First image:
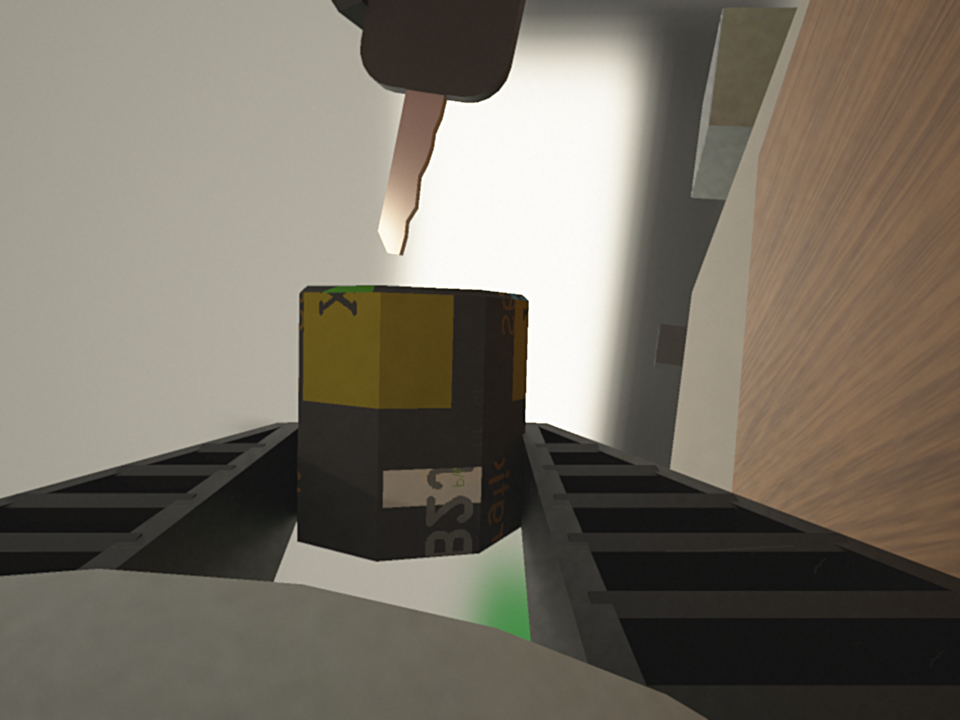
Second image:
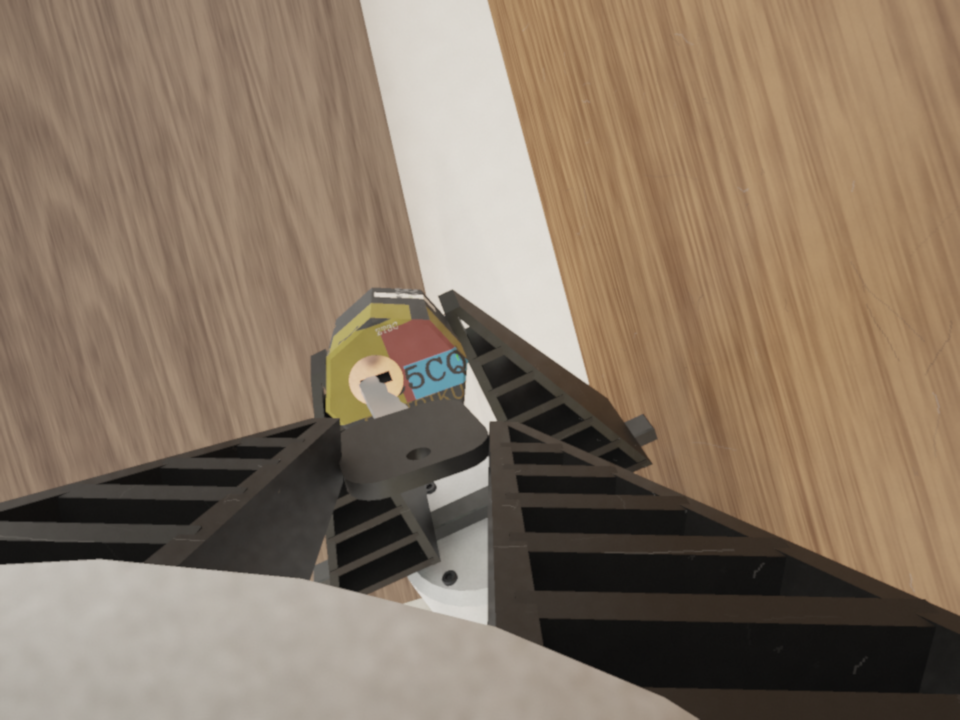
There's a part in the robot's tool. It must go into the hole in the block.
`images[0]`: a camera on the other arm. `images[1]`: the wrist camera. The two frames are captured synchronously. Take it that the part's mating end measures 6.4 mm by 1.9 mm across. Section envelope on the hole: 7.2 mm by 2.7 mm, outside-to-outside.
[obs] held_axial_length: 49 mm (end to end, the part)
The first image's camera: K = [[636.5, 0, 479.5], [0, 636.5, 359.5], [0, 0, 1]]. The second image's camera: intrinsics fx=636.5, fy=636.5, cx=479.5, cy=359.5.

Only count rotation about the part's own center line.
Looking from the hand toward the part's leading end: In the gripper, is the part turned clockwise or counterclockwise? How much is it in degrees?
12° counterclockwise
